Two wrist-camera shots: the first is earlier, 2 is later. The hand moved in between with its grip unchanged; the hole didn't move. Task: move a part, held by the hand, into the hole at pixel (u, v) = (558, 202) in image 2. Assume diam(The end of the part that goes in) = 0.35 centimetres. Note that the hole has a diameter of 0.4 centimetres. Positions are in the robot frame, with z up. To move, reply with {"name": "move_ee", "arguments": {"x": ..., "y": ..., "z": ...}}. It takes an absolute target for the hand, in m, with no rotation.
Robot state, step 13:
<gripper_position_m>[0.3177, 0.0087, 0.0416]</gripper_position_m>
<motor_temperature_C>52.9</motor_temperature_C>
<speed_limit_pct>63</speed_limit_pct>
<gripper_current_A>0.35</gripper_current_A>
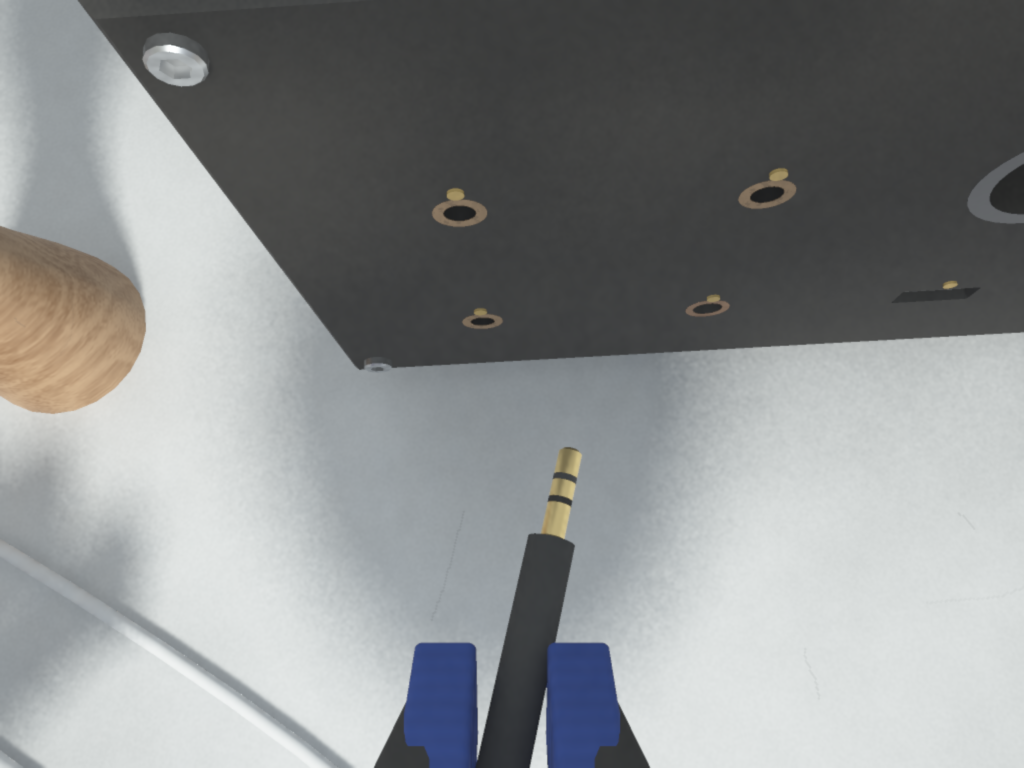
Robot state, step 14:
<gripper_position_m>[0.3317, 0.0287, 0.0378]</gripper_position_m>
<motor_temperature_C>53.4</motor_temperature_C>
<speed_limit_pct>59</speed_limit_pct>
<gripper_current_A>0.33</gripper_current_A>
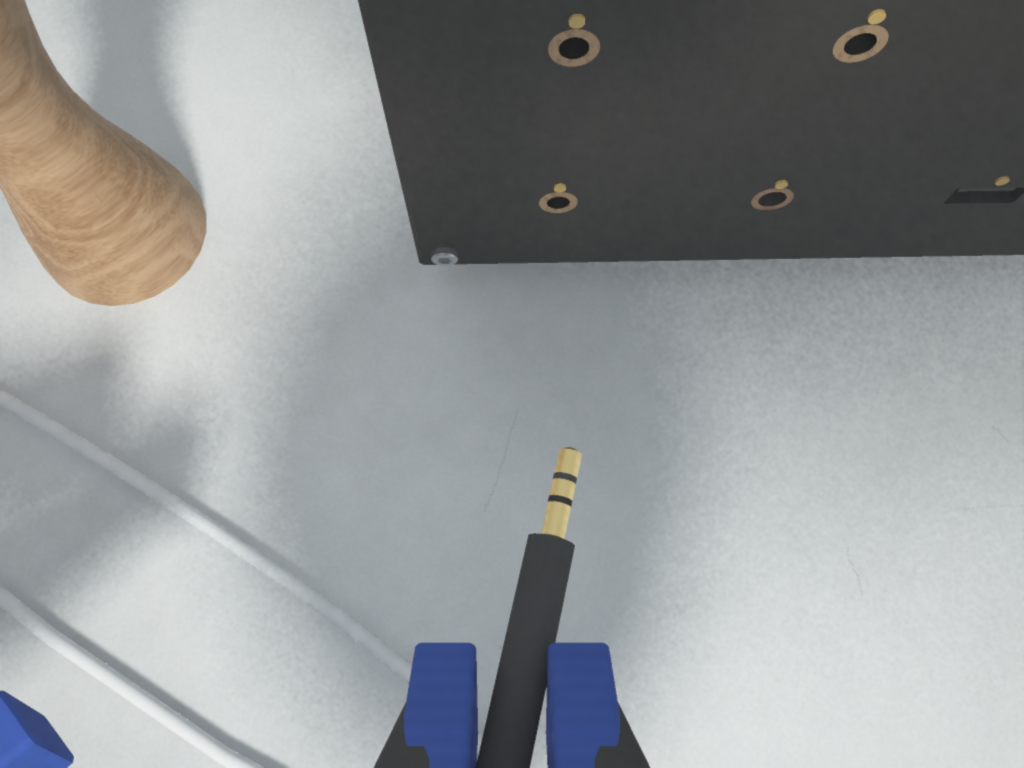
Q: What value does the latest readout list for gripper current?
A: 0.33 A
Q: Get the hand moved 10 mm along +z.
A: {"name": "move_ee", "arguments": {"x": 0.3317, "y": 0.0287, "z": 0.0478}}
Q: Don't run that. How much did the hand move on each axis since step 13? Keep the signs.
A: [0.0140, 0.0200, -0.0038]
